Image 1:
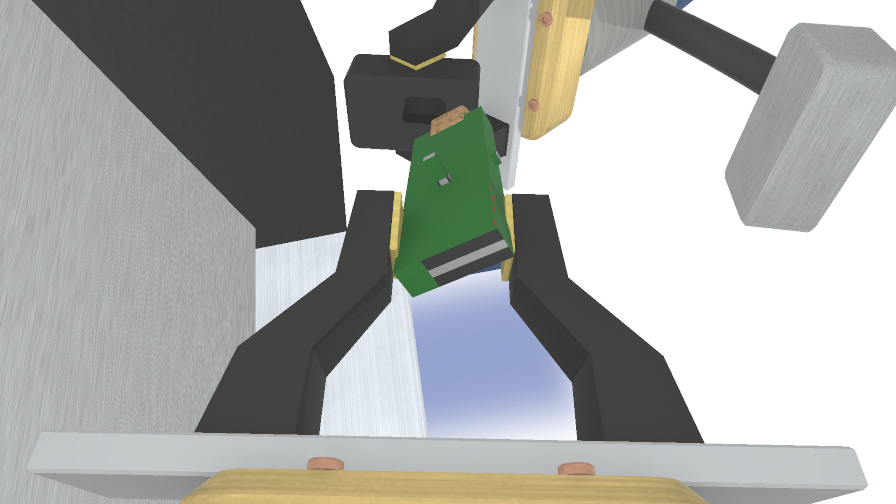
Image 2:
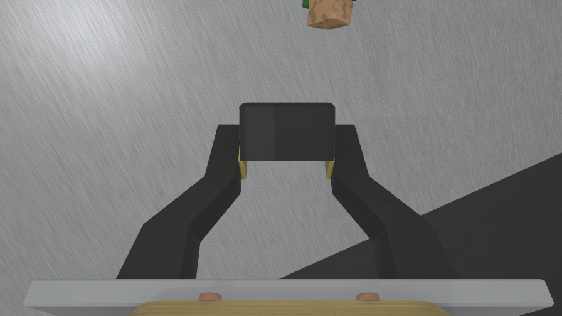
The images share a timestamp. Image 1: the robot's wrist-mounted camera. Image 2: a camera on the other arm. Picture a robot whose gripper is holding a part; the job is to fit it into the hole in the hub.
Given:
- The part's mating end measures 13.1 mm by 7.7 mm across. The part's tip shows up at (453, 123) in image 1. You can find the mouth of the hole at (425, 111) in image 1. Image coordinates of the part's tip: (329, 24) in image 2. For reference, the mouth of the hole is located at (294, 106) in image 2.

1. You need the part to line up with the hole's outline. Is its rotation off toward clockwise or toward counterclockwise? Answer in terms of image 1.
It's off toward counterclockwise.

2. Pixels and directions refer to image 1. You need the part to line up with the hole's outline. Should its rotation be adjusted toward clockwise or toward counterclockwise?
It should be adjusted toward clockwise.

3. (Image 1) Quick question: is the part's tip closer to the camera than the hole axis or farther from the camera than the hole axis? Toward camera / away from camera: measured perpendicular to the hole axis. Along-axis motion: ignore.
Closer

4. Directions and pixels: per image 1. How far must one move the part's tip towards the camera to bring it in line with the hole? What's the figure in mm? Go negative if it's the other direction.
-11

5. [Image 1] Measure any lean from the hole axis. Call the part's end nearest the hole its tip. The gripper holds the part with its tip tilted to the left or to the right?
The tip is tilted to the left.

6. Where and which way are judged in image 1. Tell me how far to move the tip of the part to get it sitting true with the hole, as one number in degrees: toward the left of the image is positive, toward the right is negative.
-2°

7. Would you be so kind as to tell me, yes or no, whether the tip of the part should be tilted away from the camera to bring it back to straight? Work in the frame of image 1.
No

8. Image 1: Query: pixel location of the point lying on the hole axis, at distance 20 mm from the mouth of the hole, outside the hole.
(418, 145)

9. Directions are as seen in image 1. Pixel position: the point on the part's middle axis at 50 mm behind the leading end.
(452, 228)

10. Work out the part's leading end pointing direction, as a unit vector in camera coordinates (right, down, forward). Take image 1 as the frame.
[0.01, -0.62, 0.78]

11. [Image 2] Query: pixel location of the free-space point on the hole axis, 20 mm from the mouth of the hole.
(294, 43)

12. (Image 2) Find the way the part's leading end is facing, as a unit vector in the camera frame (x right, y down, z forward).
[-0.10, 0.99, 0.14]

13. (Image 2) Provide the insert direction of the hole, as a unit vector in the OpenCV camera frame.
[0.00, 1.00, 0.08]

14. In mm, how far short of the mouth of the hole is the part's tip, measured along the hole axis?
22 mm

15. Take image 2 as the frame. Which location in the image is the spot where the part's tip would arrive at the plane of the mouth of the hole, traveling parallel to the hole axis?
(328, 104)

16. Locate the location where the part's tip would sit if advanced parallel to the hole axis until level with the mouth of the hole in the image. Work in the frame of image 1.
(457, 85)

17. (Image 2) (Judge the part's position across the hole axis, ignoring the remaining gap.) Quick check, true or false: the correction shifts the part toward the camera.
False

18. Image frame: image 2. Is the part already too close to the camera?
Yes
